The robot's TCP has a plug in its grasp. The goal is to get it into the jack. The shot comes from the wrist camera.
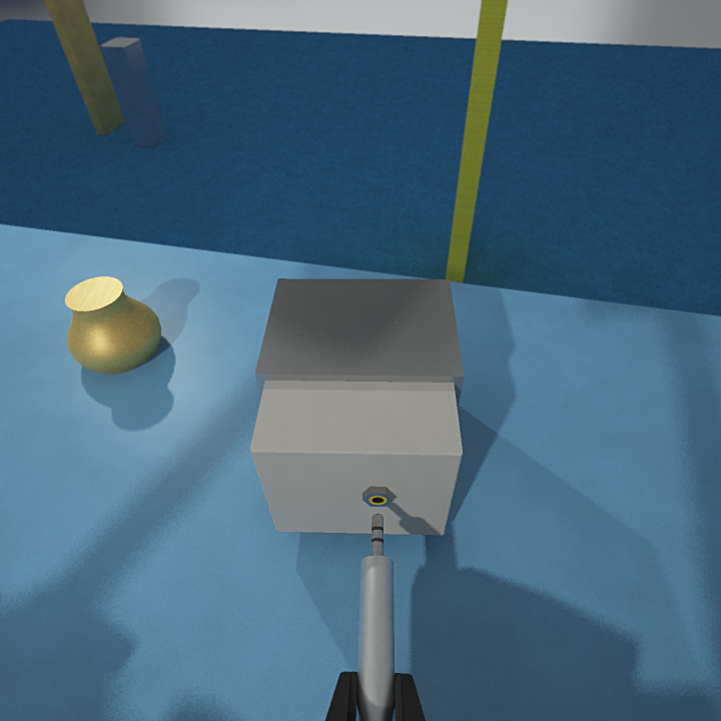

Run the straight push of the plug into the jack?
Yes. It's lined up and straight, so guide it straight in.
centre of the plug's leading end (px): [377, 515]
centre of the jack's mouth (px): [377, 500]
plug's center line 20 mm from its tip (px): [377, 583]
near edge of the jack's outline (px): [377, 497]
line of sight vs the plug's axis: 63°
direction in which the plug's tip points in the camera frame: [0.03, -0.72, 0.69]
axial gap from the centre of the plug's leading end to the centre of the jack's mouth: 5.0 mm
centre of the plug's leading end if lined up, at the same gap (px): [377, 515]
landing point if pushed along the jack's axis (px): [377, 500]
